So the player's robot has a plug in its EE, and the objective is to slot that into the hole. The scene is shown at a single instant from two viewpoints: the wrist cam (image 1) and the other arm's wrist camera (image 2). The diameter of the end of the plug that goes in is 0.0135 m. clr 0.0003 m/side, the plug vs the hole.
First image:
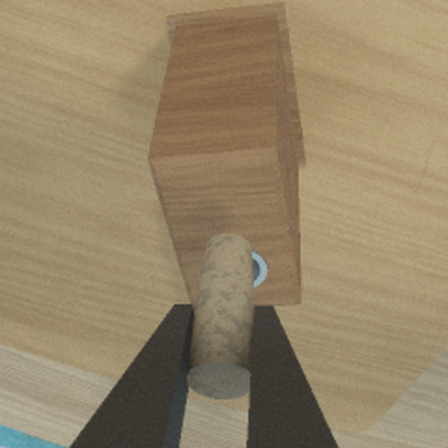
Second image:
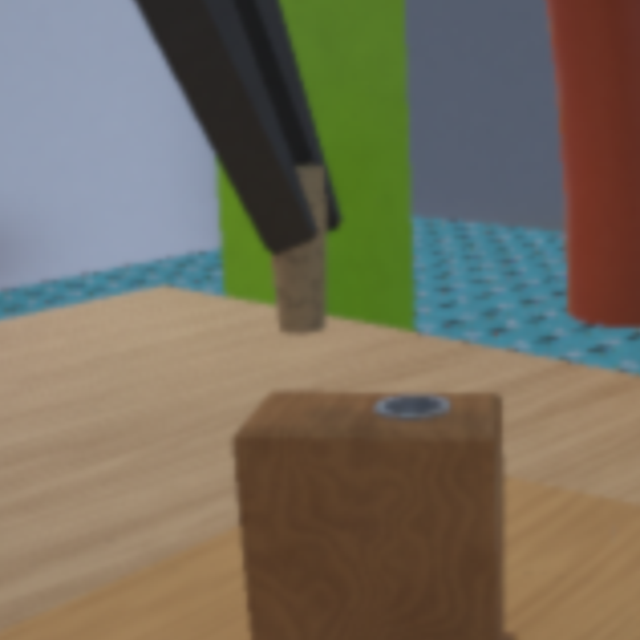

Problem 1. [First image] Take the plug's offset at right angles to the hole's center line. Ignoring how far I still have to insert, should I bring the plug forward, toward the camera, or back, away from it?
I should bring it back.

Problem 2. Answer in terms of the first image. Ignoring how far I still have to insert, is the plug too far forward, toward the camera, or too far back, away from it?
It's too far forward.
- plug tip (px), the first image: (228, 249)
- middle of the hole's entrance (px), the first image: (235, 269)
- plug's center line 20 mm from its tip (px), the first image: (224, 312)
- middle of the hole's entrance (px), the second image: (412, 405)
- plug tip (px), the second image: (302, 328)
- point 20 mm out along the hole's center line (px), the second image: (409, 324)
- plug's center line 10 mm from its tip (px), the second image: (300, 288)
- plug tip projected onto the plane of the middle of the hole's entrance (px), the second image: (307, 400)
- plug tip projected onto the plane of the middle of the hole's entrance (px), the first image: (232, 199)

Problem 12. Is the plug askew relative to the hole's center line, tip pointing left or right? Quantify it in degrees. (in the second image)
0 degrees

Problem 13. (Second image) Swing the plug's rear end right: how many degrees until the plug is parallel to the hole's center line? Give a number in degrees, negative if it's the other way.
0
